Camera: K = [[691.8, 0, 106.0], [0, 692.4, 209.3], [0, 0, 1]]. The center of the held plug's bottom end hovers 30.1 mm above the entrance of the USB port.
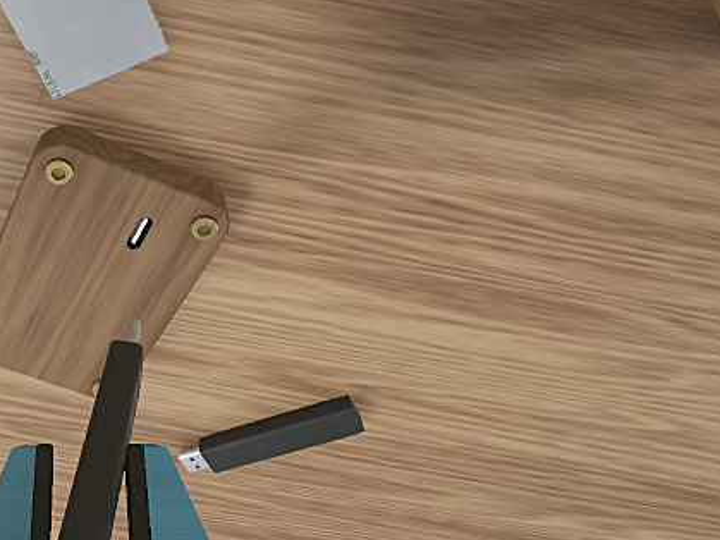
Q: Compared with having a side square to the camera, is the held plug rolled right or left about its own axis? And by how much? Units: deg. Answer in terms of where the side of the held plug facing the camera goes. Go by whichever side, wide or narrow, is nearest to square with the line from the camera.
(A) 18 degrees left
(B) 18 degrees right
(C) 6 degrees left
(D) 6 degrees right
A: C
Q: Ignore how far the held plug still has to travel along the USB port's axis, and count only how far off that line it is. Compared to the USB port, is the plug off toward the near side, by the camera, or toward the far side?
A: Toward the near side, 0.7 mm.
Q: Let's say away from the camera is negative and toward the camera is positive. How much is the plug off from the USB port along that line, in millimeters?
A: +0.7 mm
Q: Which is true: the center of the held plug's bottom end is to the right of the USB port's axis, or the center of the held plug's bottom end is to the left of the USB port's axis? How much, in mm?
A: Left, 0.4 mm
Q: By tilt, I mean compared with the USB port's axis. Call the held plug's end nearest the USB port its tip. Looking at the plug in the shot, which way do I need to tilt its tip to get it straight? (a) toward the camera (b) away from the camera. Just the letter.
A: a
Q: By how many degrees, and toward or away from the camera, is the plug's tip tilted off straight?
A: 3 degrees, away from the camera.
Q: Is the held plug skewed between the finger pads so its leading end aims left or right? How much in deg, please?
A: Right, 12 degrees
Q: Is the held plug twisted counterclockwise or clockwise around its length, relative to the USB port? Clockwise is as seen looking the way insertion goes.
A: Counterclockwise
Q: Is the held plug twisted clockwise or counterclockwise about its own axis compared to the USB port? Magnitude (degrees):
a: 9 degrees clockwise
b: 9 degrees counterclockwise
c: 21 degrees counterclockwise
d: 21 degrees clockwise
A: c
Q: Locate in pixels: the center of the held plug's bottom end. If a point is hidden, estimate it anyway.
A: [132, 335]
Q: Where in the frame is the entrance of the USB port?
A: [139, 233]
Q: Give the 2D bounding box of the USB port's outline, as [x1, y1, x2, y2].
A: [126, 217, 152, 249]
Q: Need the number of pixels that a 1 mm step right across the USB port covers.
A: 4.9
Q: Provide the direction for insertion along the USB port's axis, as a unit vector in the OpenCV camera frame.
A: [0.07, -0.56, 0.82]
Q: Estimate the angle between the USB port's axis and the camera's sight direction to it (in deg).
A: 36 degrees
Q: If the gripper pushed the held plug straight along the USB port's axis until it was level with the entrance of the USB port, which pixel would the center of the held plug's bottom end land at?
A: [137, 230]
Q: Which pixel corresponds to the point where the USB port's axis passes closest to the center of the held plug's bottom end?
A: [134, 338]
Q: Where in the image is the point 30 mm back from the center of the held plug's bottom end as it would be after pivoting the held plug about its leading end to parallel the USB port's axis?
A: [125, 496]
